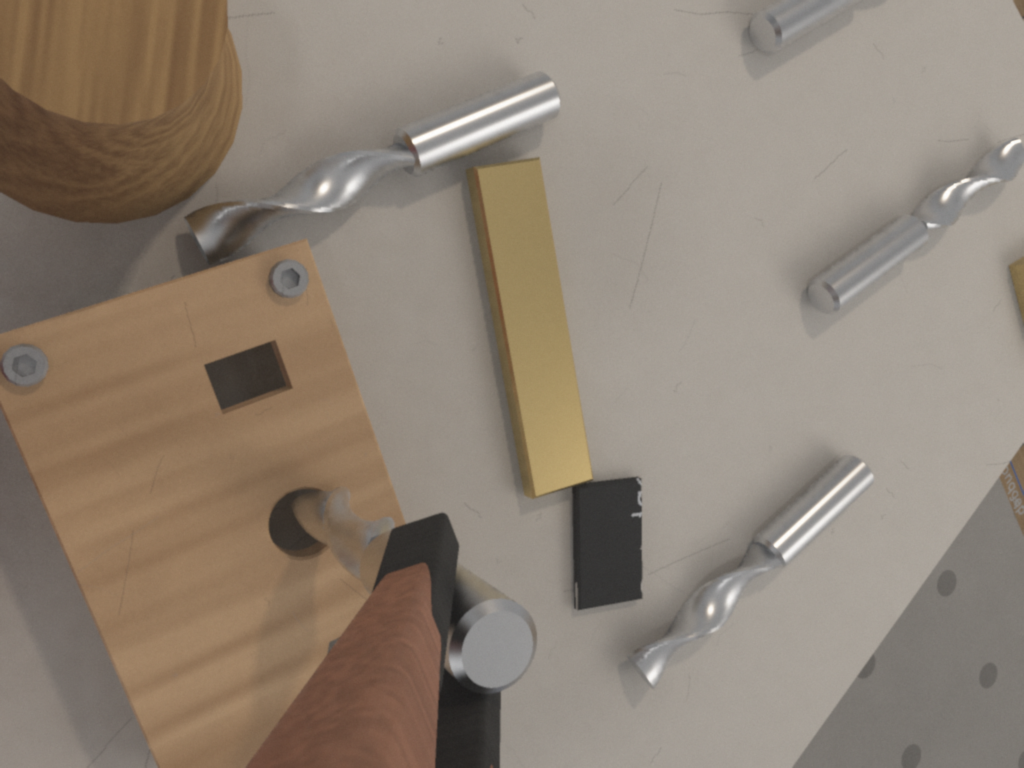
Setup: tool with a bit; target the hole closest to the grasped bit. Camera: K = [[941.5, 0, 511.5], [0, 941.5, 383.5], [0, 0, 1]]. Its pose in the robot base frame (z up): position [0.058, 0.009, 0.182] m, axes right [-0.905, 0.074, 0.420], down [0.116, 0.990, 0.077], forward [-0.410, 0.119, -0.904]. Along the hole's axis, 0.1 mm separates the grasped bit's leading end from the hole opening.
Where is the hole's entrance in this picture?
(304, 523)
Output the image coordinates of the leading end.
(319, 503)
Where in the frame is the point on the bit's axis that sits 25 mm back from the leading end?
(358, 535)
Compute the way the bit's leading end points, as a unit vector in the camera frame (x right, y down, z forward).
[-0.42, -0.08, 0.90]
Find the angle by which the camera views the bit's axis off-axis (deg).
18
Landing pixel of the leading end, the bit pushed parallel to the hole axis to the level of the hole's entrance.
(319, 503)
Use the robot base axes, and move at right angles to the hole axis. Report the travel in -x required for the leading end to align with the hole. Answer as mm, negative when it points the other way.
-3.0
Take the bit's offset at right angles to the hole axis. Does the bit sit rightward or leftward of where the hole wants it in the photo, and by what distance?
Rightward, 2.8 mm
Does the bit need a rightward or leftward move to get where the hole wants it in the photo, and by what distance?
Leftward, 2.8 mm
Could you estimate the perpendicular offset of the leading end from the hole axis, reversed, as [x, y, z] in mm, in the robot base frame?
[3.0, 3.1, 0.0]
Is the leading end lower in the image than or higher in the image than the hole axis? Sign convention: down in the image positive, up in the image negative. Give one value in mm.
-3.3
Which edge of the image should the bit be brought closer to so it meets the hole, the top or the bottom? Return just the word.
bottom
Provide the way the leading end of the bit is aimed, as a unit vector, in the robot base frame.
[0.00, 0.00, -1.00]
